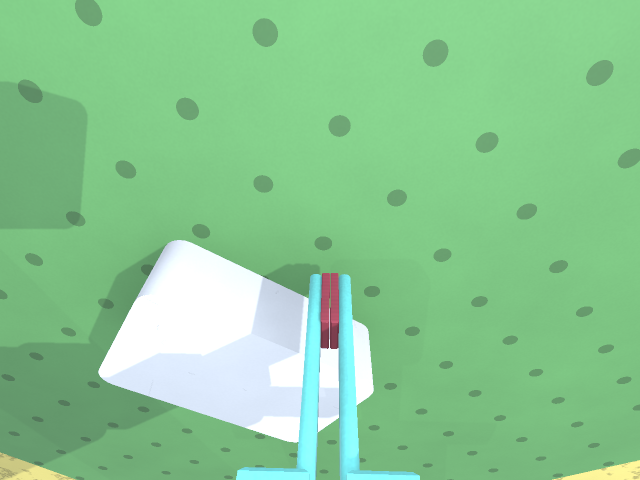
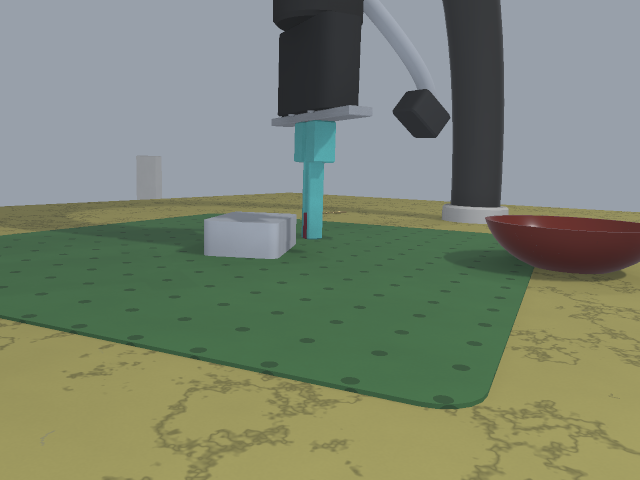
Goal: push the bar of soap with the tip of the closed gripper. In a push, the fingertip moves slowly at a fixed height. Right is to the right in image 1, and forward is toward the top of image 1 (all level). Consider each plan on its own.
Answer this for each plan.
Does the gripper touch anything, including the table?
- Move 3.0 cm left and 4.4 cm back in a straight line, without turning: Yes.
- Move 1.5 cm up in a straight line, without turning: No.
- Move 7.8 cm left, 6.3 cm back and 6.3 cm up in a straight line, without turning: Yes.
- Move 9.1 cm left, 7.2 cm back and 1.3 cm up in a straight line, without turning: Yes.
